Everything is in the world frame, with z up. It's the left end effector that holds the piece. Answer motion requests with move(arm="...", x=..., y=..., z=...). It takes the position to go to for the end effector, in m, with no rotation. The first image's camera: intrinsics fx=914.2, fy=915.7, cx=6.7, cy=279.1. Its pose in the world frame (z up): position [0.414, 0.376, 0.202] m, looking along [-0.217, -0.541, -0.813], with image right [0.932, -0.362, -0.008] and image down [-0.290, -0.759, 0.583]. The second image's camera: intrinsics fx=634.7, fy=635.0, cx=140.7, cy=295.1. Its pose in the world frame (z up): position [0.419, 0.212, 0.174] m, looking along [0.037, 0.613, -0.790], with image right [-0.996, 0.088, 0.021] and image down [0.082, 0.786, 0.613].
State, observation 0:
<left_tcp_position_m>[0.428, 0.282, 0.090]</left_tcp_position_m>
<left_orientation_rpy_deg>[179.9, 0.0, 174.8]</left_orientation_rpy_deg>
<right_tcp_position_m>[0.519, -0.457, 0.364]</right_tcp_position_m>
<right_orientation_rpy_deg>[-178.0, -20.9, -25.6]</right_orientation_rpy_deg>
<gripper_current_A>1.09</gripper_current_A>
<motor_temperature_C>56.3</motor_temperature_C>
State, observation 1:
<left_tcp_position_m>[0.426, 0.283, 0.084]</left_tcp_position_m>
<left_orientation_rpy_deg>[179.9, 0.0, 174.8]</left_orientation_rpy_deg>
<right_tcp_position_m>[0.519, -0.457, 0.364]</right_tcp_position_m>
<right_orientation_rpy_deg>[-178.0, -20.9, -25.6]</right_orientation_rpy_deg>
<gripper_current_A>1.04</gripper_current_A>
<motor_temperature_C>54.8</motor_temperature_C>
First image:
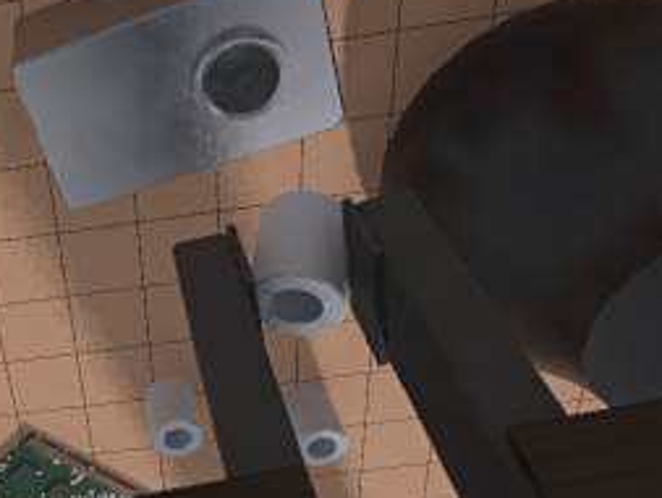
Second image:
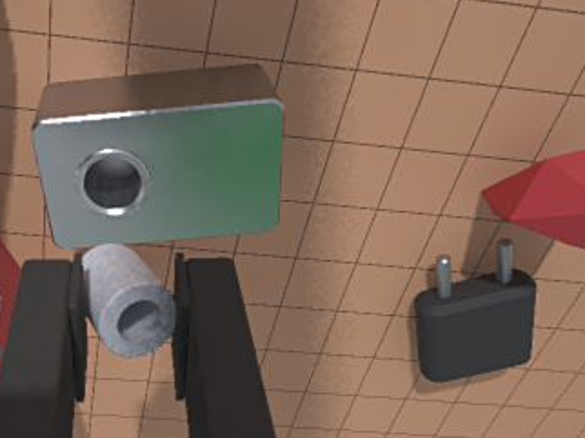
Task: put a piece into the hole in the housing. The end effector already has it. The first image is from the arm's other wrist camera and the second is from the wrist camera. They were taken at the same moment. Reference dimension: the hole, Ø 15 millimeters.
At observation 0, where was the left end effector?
[0.428, 0.282, 0.090]

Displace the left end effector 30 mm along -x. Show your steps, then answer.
Now at [0.426, 0.283, 0.084]
Move by [-0.030, 0.000, 0.000]
x: 0.426 - 0.030 = 0.396
y: 0.283 + 0.000 = 0.283
z: 0.084 + 0.000 = 0.084
=> move(arm="left", x=0.396, y=0.283, z=0.084)
